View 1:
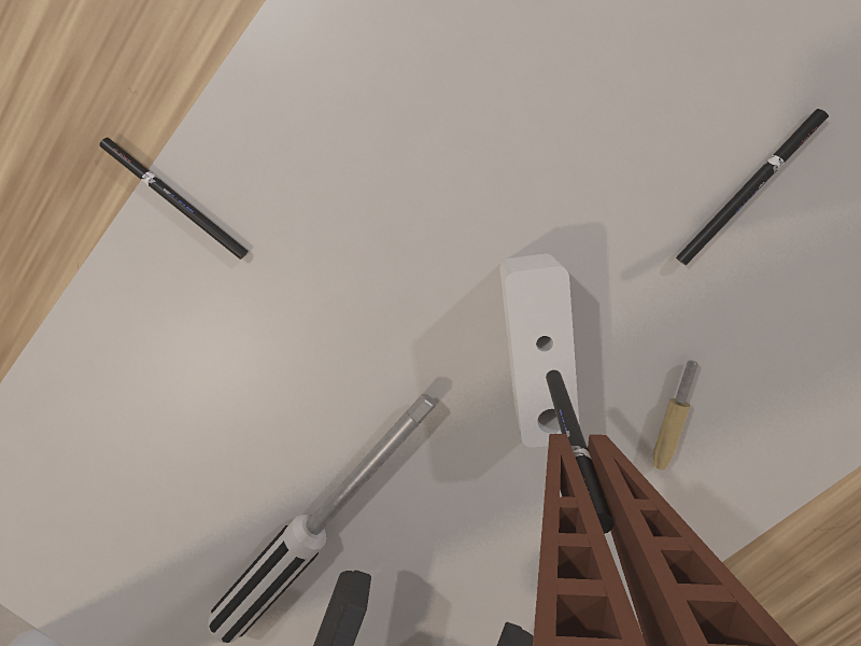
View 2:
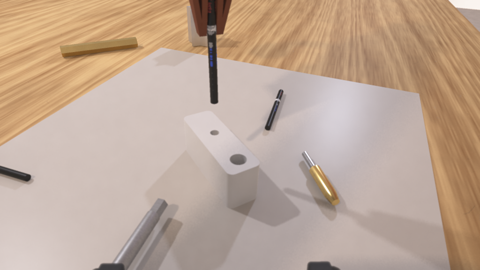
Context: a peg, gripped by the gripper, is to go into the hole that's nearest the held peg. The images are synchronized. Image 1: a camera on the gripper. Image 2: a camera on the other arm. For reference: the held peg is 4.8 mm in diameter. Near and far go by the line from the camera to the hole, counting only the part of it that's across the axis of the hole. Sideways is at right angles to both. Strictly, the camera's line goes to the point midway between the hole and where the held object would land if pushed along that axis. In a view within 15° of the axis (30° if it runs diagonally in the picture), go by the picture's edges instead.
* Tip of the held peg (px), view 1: (553, 377)
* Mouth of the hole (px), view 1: (544, 343)
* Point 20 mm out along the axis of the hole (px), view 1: (554, 364)
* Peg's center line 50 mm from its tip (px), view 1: (585, 475)
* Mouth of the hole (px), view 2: (214, 132)
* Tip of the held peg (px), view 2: (214, 102)
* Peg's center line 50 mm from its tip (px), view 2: (211, 16)
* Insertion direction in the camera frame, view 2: [-0.03, 0.81, 0.58]
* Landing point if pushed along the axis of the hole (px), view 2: (214, 134)
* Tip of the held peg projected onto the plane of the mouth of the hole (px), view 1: (542, 350)

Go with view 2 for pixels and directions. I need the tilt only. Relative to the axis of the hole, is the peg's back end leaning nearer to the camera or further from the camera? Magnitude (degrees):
Nearer, 2°

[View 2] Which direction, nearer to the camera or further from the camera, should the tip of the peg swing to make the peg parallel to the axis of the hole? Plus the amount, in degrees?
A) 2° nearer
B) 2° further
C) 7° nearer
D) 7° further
A

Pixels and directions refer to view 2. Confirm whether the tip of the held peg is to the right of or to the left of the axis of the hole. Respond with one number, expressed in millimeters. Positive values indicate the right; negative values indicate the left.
0.1

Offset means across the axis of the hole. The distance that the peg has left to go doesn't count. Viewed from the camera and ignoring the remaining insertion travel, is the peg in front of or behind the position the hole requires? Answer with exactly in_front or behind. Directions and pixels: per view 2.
in_front

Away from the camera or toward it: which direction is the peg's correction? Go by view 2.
Away from the camera.

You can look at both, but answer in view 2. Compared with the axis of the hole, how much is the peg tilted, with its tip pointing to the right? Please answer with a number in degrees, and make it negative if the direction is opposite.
1

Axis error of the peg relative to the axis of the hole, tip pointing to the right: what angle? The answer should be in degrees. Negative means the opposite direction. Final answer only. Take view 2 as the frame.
1
